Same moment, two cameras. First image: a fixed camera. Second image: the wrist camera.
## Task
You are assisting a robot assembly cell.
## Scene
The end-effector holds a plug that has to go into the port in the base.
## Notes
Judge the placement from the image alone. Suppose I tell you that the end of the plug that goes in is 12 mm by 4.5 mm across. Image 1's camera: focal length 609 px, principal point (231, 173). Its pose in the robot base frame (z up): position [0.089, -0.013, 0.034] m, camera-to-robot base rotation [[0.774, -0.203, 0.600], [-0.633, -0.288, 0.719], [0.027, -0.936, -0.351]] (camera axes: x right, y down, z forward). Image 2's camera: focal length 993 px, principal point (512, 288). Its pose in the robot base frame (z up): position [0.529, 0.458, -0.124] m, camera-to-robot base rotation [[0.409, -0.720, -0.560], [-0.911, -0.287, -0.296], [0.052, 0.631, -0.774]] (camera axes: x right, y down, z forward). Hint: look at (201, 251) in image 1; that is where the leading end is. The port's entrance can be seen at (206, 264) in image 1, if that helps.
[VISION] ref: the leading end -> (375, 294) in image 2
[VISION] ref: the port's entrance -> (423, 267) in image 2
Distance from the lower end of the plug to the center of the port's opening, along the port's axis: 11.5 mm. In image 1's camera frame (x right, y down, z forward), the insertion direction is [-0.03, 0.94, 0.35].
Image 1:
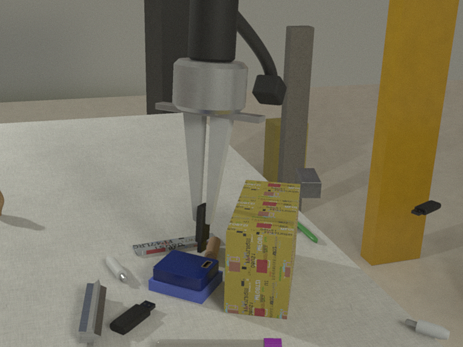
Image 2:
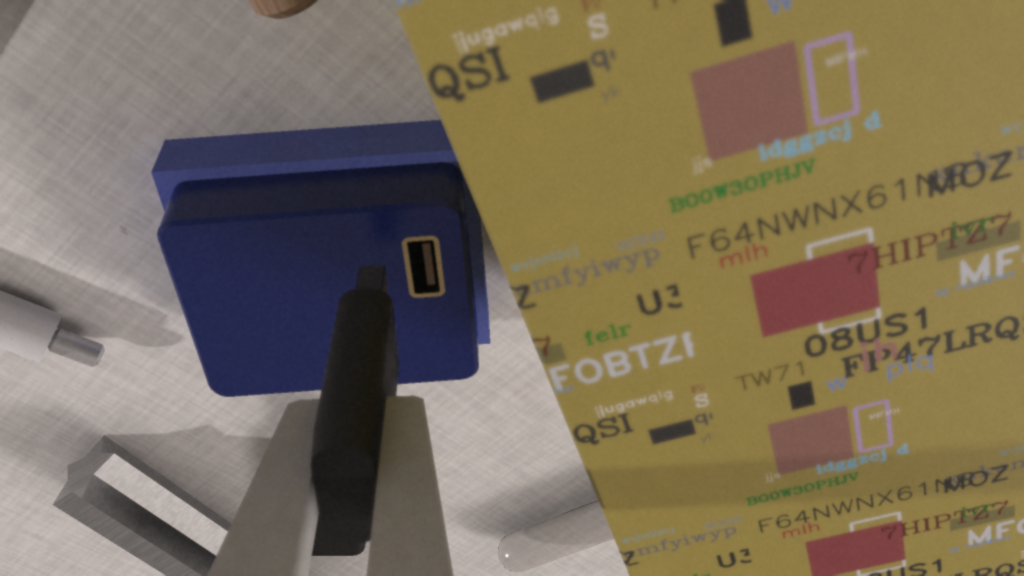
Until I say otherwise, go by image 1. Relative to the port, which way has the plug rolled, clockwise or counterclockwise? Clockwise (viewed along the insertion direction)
clockwise
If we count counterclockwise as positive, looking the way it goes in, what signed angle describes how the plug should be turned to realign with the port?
2°
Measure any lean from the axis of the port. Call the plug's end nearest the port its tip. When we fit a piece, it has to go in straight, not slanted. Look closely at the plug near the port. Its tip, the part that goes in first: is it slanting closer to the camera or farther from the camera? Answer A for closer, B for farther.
A
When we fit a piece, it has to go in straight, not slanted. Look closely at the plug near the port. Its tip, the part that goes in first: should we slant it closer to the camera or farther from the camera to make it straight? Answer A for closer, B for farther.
B
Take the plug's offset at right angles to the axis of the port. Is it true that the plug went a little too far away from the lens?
Yes
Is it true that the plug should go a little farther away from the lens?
No
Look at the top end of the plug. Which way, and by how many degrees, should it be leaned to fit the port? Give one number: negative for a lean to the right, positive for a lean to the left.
+2°
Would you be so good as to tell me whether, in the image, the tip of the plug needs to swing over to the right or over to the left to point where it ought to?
It needs to swing 2° over to the right.
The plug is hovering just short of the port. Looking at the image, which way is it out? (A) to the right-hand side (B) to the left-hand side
B
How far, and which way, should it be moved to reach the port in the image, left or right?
5.5 mm right
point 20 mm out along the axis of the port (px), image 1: (207, 246)
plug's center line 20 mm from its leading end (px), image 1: (202, 232)
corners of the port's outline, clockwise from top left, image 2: (406, 241), (433, 239), (440, 292), (414, 294)
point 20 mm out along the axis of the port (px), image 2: (422, 339)
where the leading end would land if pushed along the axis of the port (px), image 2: (378, 254)
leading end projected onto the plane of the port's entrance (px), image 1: (201, 261)
